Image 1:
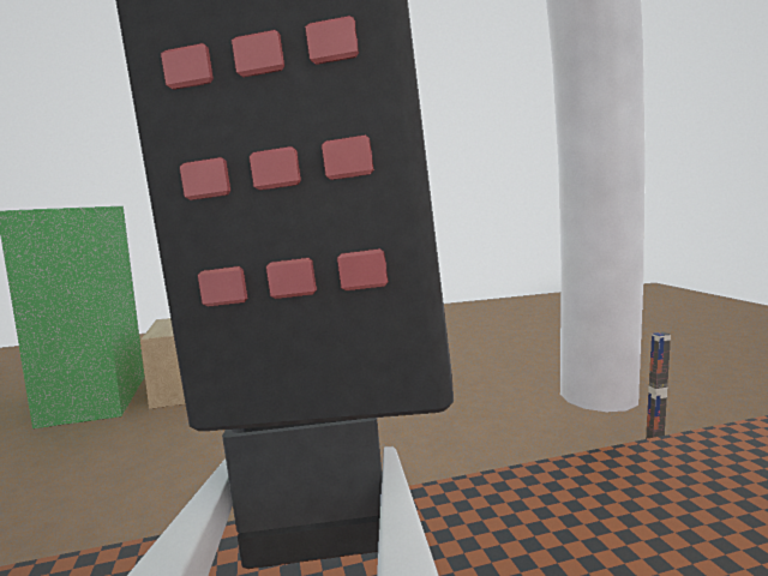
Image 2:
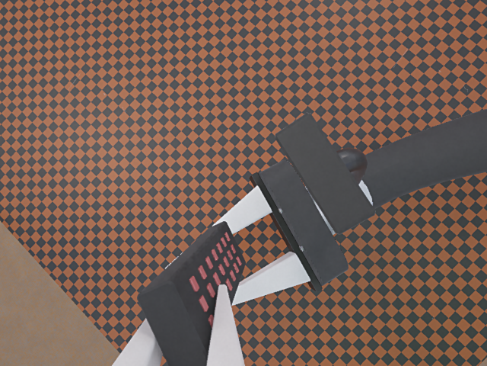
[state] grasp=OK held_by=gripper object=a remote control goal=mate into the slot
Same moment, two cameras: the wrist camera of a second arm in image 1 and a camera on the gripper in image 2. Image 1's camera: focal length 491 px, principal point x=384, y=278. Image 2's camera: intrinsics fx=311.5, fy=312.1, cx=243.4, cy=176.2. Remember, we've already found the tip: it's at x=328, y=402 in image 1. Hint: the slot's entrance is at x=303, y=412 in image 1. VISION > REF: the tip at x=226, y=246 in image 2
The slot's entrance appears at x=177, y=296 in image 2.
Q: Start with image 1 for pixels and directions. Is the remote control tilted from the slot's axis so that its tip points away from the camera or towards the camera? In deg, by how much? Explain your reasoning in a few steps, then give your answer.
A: If it were straight, the remote control would be seen about 67° from end-on
It's seen about 71° from end-on
Its rear end leans 71 - 67 = 4° away from the camera, so its tip points towards the camera
Final answer: towards, 4 deg
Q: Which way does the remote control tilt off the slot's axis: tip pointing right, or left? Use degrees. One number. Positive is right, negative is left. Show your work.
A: Tip at x=328, y=402
30 mm back along its center line: x=294, y=166
If it were straight, that would be at x=302, y=163
The difference has a component of 7.5 px left
At about 8.42 px/mm, that's 7.5 / 8.42 = 0.9 mm
Its rear end leans asin(0.9 / 30) = 2° that way, so its tip points right
Final answer: +2
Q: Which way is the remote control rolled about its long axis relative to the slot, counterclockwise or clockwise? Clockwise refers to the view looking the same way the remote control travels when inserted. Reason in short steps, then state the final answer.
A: Across its tip, its midline runs from x=216, y=412 to x=447, y=392
Matched to the slot, that would run from x=208, y=420 to x=445, y=385
So it's rolled about 11° clockwise
Final answer: clockwise
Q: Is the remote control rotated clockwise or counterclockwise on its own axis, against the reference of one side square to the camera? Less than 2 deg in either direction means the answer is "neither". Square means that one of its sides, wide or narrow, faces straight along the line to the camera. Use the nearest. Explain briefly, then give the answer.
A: Across its tip, its midline runs from x=216, y=412 to x=447, y=392
Square to the camera, that would run from x=205, y=424 to x=442, y=382
So it's rolled about 16° clockwise
Final answer: clockwise
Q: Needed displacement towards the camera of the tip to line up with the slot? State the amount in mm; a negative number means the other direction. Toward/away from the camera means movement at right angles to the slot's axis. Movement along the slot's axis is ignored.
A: -59.1
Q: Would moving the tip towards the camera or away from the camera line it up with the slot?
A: away
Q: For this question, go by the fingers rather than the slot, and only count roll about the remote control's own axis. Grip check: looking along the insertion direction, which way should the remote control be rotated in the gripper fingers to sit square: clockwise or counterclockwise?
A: Clockwise
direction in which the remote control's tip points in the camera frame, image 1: [0.13, 0.99, 0.10]
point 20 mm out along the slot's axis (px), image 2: x=169, y=307
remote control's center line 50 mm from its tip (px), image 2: x=209, y=273
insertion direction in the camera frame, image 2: [0.08, 0.03, 1.00]
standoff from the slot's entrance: 26.7 mm
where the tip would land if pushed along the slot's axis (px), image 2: x=231, y=239
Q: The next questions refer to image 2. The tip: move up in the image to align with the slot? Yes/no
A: no
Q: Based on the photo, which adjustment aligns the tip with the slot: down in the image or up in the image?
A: down
